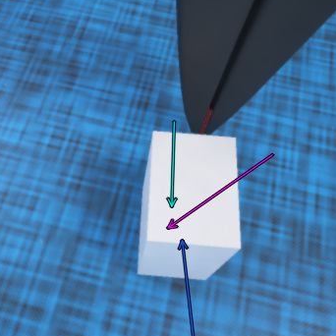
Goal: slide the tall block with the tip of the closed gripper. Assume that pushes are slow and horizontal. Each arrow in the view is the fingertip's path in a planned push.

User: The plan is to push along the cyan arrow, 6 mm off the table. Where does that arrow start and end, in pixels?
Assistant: From (174, 121) to (171, 206)

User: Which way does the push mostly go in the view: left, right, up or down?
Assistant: down

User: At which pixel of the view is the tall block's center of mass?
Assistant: (181, 212)

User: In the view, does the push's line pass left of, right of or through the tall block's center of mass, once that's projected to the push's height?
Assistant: Through it

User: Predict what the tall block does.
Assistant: It slides along with almost no turn.
